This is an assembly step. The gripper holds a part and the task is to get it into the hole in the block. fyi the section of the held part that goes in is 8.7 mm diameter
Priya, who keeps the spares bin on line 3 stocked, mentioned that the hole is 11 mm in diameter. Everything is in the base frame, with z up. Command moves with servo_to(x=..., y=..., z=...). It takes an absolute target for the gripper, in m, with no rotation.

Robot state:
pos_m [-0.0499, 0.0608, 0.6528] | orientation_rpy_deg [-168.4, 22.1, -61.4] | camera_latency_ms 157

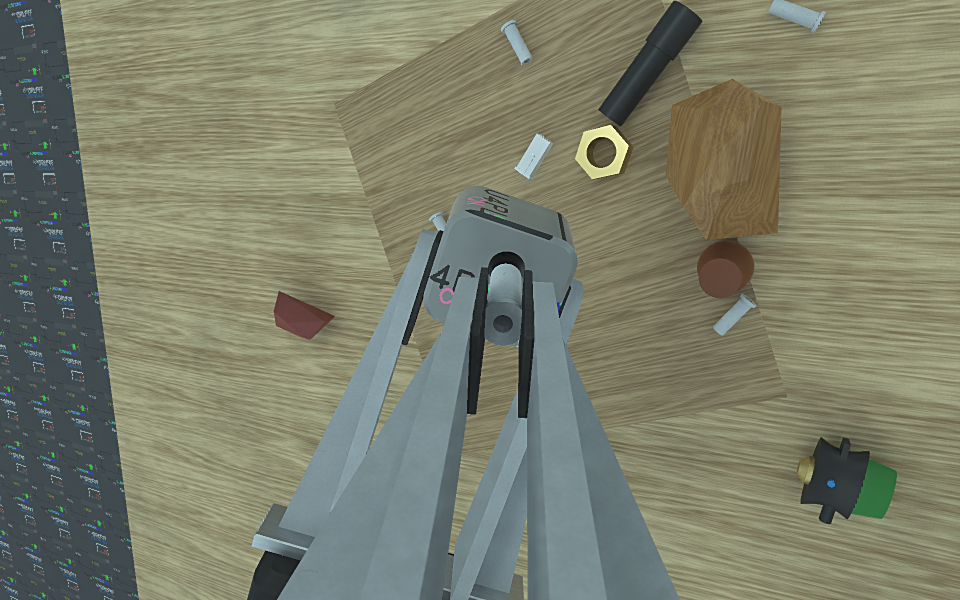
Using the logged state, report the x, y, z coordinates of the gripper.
[-0.0499, 0.0608, 0.6528]
